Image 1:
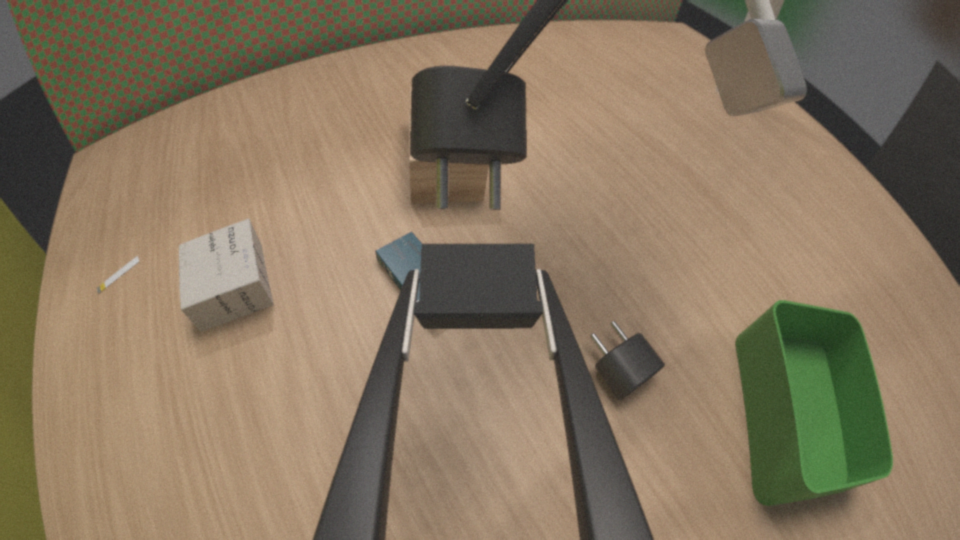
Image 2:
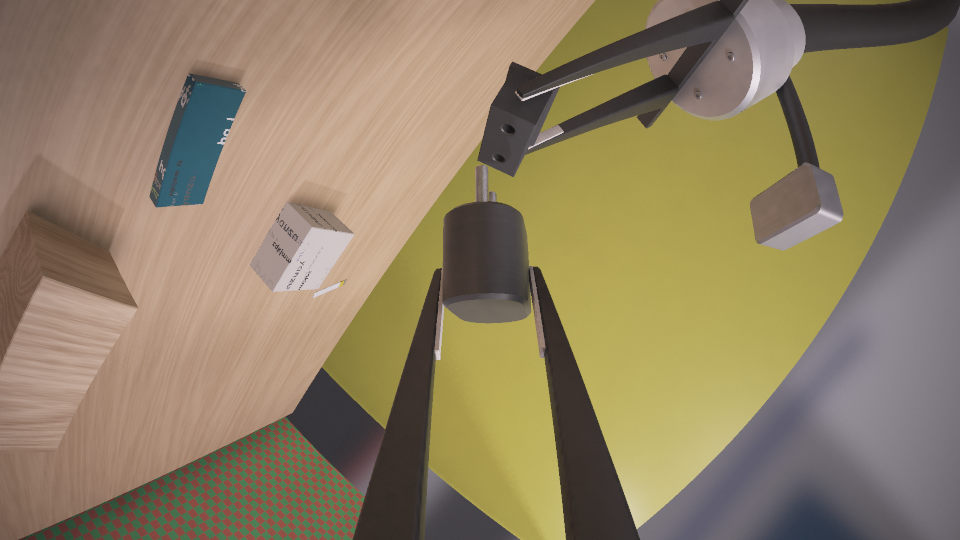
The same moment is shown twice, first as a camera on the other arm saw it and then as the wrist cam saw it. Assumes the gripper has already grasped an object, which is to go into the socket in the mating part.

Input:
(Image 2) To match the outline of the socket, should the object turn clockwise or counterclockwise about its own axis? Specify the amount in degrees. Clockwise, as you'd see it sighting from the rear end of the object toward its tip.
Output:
18° clockwise
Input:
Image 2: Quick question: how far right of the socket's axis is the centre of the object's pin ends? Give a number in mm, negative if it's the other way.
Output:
0.9
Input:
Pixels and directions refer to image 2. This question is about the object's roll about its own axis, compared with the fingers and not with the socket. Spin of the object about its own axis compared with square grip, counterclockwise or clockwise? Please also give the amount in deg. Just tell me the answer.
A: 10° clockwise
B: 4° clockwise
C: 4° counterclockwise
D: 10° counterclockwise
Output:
D
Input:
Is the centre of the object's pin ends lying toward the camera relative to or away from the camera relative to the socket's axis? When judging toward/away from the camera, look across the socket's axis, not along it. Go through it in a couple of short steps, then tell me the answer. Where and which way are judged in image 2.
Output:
Image 2: tip at (486, 181), socket at (503, 144)
Image 1: tip at (469, 209), socket at (477, 252)
Let g be the gap along the axis, d the offset away from image 2's camera, and s the offset to the right in image 2
s ≈ 0.9 mm
In image 2 it looks 14.1 mm out along the axis: 0.81 g + 0.58 d = 14.1
In image 1 it looks -2.8 mm across the axis (right is positive): -1.0 d - 0.09 s = -2.8
Solving: g = 15.5 mm, d = 2.7 mm
=> Away
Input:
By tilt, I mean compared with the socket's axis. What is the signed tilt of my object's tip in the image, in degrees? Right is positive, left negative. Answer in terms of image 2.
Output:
-25°
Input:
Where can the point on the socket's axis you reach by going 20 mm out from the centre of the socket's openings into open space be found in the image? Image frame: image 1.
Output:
(477, 199)
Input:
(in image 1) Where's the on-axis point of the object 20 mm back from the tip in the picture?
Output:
(469, 152)
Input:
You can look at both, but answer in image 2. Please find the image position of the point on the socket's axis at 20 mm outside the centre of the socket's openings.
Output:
(480, 186)
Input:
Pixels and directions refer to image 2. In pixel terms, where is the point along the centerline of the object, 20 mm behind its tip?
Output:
(487, 233)
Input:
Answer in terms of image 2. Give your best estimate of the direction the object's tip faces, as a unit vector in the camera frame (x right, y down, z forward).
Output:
[-0.02, -0.95, 0.30]
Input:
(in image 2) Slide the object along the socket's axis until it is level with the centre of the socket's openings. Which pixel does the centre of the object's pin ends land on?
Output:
(503, 149)
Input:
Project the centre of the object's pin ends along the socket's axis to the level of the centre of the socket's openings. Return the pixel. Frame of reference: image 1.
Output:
(469, 251)
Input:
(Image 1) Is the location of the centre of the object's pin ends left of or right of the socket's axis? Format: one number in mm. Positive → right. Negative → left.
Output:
-2.8
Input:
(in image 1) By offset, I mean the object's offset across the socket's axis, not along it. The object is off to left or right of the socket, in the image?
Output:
Left
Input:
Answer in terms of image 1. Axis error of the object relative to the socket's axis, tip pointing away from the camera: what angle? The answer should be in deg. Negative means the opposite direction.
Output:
25
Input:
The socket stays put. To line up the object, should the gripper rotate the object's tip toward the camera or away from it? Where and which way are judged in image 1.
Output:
Rotate the tip 25° toward the camera.
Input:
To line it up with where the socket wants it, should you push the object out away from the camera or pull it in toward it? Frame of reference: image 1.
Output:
Push out
